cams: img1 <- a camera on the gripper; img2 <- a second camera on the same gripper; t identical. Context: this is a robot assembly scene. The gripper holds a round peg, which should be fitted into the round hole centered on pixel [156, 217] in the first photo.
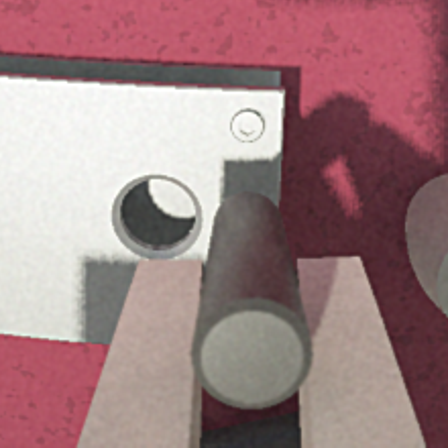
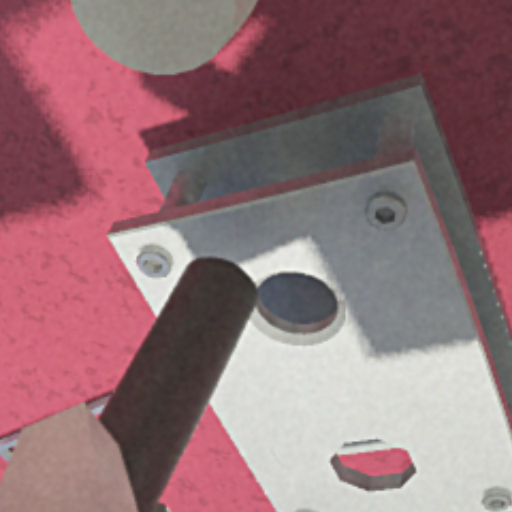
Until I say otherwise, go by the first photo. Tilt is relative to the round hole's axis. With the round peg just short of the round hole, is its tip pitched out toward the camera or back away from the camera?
Back away from the camera

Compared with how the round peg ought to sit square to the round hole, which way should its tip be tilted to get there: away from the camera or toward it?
Toward it

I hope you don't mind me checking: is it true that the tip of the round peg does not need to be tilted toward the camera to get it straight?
No

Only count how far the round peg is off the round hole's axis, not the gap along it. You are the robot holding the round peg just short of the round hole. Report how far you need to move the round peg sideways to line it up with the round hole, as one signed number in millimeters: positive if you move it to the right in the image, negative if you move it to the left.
-14 mm

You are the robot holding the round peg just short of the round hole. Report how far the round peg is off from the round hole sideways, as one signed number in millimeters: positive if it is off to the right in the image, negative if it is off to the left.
+14 mm

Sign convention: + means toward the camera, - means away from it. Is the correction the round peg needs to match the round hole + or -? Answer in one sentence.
The correction is -.
